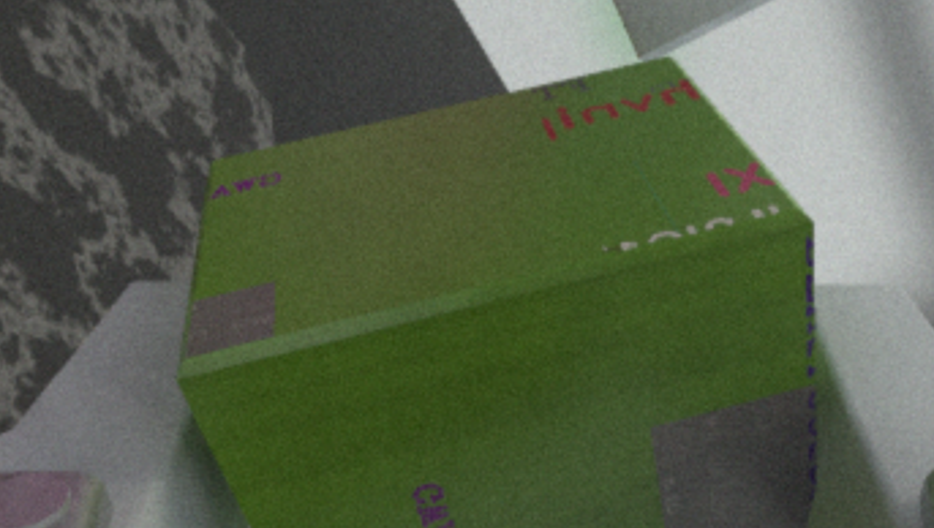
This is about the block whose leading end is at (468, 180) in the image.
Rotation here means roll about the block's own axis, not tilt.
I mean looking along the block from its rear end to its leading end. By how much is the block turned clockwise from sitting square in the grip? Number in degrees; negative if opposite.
10
